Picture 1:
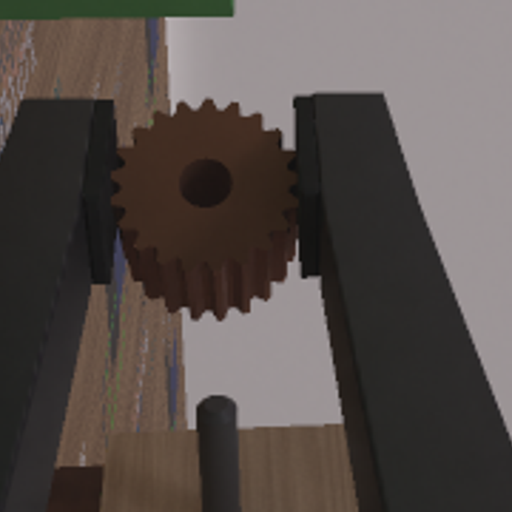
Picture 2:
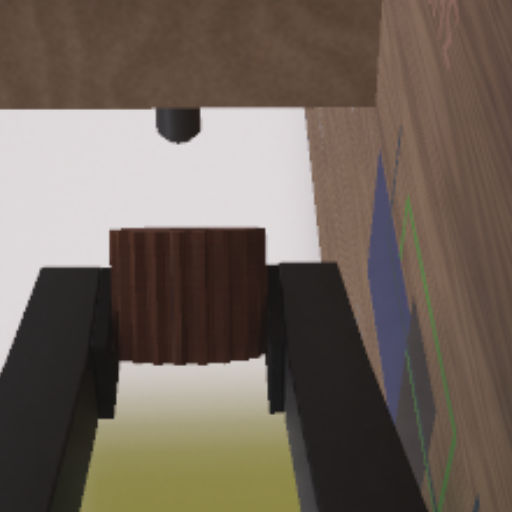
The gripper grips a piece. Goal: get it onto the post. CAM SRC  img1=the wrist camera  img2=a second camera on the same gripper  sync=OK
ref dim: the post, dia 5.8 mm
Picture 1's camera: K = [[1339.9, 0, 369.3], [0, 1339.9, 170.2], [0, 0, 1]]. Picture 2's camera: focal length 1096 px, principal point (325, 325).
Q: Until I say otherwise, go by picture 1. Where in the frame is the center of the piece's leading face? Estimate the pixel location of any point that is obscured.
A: (210, 238)
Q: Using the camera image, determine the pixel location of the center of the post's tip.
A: (216, 403)
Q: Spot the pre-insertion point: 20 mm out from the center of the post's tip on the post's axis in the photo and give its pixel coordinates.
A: (210, 296)
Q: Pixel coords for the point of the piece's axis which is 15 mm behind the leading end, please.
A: (206, 195)
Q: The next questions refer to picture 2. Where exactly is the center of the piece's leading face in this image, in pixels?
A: (188, 228)
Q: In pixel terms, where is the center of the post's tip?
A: (179, 138)
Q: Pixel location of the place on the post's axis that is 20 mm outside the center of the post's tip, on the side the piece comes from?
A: (185, 265)
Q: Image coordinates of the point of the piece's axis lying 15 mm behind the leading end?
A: (190, 327)
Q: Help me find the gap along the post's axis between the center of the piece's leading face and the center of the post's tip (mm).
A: 20.6 mm
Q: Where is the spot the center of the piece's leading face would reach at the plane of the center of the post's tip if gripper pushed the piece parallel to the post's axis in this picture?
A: (181, 102)
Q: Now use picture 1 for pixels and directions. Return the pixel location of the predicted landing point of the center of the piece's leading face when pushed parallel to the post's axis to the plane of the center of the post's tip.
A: (215, 348)
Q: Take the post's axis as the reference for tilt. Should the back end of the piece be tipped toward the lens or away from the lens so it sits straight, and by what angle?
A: Away from the lens, 30°
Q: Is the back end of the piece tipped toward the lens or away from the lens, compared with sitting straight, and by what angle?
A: Toward the lens, 30°
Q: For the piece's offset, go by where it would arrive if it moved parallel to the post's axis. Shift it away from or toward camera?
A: Toward
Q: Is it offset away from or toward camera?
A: Away
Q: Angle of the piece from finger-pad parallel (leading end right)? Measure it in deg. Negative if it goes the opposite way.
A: 0
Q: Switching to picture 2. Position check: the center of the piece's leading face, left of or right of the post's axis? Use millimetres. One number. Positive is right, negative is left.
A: +0.6
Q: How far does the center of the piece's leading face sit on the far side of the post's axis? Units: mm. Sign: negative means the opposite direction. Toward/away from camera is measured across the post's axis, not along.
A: +11.0
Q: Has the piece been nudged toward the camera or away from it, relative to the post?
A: Away from it
